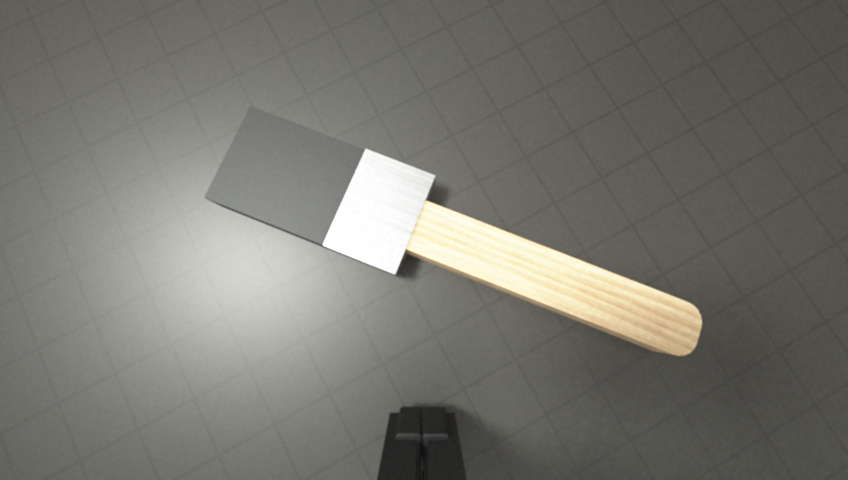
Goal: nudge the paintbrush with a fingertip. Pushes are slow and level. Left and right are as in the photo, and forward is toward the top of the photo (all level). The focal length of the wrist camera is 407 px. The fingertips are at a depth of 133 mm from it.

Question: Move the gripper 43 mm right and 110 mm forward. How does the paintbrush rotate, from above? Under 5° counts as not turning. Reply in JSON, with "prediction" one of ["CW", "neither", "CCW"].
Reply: {"prediction": "CCW"}

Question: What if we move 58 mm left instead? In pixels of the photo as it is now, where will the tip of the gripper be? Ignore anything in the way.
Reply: (242, 441)
